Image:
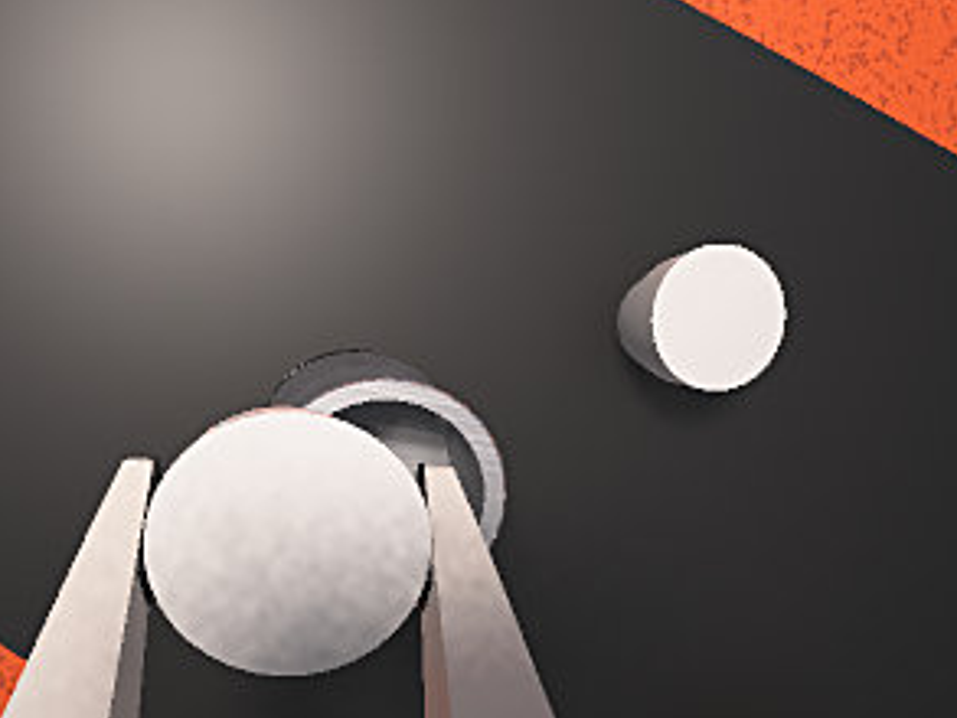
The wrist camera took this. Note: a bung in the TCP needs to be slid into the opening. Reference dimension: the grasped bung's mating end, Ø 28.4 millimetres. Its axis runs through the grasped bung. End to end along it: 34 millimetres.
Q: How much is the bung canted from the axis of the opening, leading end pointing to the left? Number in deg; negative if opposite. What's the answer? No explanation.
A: 3

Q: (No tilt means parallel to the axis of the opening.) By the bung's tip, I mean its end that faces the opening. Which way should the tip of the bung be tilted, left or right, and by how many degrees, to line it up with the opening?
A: Right, 3 degrees

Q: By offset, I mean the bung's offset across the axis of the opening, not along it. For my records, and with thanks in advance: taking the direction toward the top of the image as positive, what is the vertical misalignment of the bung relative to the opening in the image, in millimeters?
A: +1.0 mm

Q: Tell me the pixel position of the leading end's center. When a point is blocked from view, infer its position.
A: [277, 494]

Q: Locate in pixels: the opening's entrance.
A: [382, 497]

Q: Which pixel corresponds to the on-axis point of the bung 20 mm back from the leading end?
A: [283, 522]

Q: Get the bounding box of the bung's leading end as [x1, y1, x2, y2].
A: [197, 419, 356, 568]

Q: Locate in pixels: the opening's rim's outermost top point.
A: [382, 399]

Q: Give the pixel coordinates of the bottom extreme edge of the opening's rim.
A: [382, 592]

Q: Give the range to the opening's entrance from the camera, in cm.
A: 14.3 cm

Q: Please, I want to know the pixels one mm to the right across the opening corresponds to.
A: 7.1

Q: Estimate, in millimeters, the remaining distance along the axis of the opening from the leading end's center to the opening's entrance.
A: Unclear from nearly end-on: roughly 0 to 15 mm. A side view would settle it.

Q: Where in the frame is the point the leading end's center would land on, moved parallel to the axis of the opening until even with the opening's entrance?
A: [277, 492]
